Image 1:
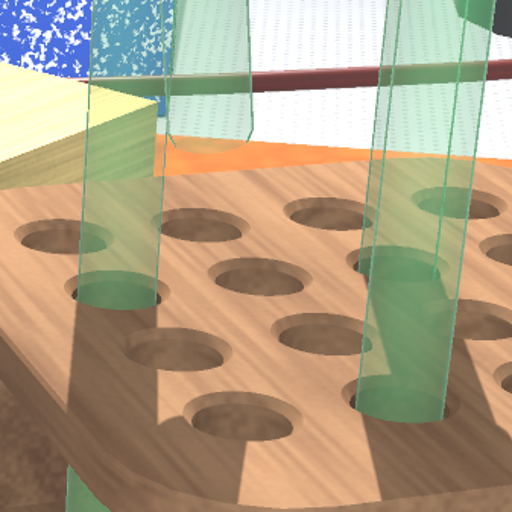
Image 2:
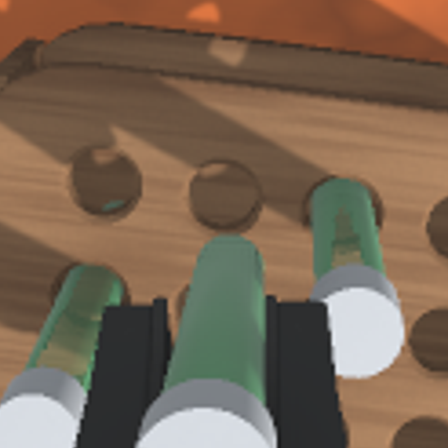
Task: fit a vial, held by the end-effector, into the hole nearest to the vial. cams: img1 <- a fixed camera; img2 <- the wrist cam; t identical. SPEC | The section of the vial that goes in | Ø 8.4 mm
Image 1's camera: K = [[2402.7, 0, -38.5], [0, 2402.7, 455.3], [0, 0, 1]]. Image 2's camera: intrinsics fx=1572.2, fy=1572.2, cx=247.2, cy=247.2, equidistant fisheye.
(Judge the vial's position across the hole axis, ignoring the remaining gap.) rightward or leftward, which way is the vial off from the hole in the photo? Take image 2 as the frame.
rightward
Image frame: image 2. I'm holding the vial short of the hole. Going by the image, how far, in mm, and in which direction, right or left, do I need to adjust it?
1.9 mm, left
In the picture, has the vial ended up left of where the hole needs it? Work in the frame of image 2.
No
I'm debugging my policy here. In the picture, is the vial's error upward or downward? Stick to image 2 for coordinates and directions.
Downward
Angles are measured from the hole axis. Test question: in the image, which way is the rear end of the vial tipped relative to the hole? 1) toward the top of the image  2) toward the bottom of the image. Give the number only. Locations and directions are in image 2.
1
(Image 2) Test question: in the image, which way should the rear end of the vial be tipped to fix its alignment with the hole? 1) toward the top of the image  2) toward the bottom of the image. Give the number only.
2
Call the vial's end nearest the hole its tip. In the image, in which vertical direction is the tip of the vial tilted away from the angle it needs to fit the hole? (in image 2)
Down
